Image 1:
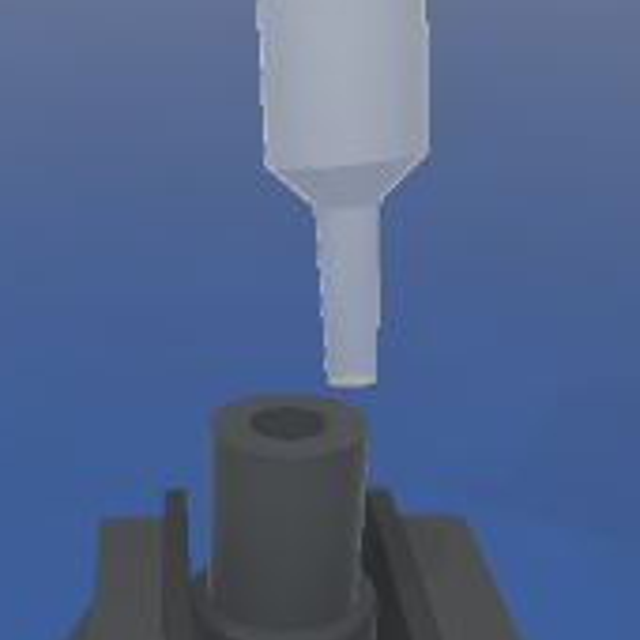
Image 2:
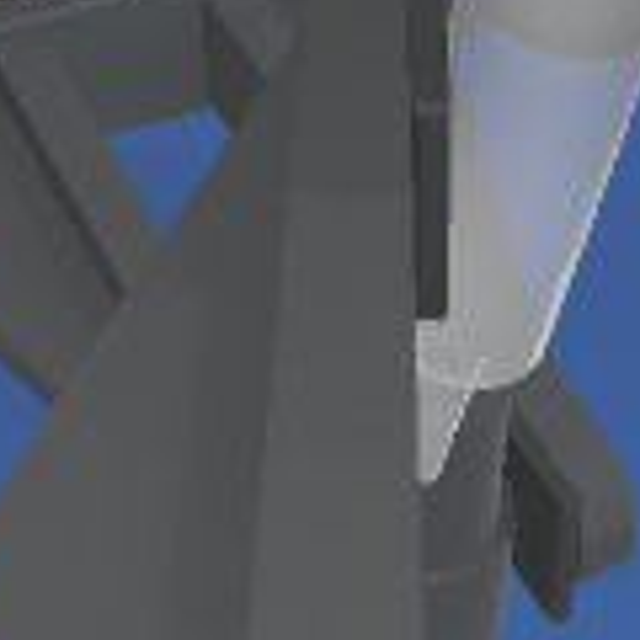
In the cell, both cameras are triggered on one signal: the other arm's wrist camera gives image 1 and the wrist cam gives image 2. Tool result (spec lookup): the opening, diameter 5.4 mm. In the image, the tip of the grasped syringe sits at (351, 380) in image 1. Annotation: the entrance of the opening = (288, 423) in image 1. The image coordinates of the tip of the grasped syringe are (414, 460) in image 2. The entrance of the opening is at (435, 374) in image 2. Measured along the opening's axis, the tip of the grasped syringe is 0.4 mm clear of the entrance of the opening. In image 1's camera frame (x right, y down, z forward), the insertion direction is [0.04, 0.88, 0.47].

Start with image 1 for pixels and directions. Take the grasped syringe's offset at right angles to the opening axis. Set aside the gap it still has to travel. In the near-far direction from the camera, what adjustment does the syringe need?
Move it nearer the camera.

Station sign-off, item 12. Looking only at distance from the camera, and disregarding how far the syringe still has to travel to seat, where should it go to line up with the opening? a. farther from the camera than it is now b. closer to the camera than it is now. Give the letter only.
b

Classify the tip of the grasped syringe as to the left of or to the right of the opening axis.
Right

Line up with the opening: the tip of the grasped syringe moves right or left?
Left

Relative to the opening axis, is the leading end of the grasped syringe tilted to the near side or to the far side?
Near side

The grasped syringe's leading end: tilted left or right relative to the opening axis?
Right

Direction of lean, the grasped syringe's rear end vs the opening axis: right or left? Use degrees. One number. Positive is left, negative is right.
5
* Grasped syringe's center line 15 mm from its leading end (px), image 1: (345, 161)
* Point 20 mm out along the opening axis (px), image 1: (301, 113)
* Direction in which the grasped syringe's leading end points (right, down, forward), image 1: [0.10, 0.94, 0.33]
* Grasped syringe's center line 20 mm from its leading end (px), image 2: (477, 263)
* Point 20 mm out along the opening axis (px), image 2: (454, 154)
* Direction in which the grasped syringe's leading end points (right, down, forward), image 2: [-0.13, 0.78, 0.61]
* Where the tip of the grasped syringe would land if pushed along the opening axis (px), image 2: (414, 464)
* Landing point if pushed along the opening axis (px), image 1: (351, 386)

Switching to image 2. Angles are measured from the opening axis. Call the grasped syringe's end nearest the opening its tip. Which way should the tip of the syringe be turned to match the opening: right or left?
Right

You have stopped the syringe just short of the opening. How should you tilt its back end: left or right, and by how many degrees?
Left, 8°
